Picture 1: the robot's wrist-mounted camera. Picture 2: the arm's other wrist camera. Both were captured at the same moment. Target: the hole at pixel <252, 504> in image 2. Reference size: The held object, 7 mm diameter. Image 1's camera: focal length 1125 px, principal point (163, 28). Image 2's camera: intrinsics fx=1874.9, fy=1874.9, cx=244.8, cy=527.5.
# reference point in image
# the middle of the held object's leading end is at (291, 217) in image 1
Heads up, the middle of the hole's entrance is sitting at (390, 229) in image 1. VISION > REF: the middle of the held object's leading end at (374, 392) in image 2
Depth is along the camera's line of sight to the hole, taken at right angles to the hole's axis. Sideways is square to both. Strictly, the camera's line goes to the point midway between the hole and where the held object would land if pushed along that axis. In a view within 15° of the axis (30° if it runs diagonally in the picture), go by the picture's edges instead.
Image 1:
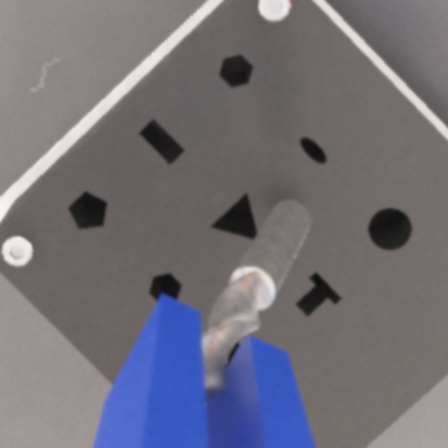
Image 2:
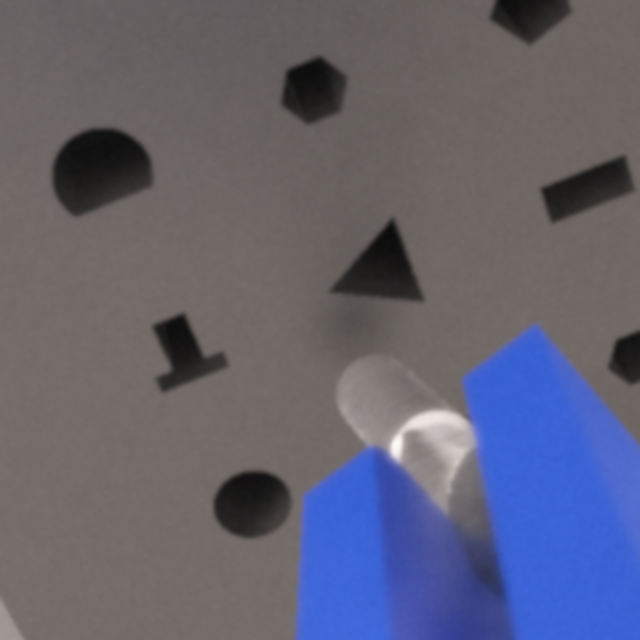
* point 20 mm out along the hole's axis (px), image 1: (411, 264)
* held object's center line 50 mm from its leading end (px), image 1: (212, 358)
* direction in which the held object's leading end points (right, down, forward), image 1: [0.31, -0.21, 0.93]
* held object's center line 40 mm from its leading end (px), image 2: (468, 489)
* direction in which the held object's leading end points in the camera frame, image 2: [-0.10, -0.24, 0.97]
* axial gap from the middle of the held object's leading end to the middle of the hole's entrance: 6 mm
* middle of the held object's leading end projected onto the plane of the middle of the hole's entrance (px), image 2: (363, 361)
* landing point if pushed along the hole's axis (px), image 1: (289, 208)
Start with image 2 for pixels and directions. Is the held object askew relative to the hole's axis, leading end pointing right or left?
left
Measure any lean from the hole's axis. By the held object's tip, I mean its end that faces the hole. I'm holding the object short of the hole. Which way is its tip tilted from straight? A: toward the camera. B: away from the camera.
B
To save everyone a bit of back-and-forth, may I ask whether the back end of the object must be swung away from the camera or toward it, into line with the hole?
Away
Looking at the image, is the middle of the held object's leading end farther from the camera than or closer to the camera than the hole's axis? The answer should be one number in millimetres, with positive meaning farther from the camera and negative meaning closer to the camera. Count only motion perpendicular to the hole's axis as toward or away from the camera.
-12
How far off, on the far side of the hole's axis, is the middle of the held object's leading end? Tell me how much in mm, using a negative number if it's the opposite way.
-12
